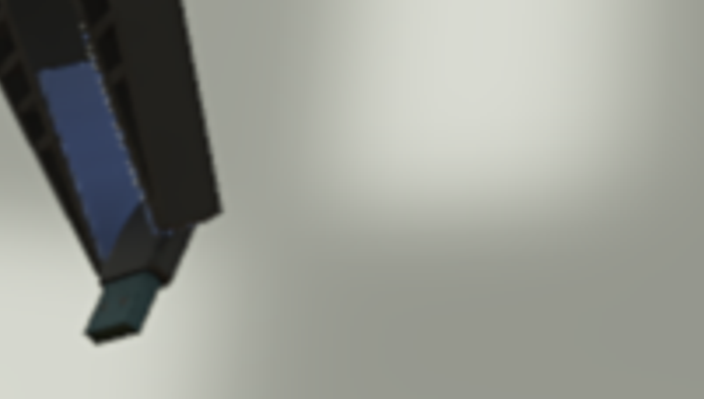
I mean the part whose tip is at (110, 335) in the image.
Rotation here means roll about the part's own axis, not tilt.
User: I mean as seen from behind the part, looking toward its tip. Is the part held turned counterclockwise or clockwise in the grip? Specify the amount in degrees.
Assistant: Counterclockwise, 13.6 degrees
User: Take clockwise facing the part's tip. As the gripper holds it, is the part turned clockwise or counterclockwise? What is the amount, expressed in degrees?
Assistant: Clockwise, 13.6 degrees
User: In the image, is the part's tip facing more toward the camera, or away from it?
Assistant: Toward
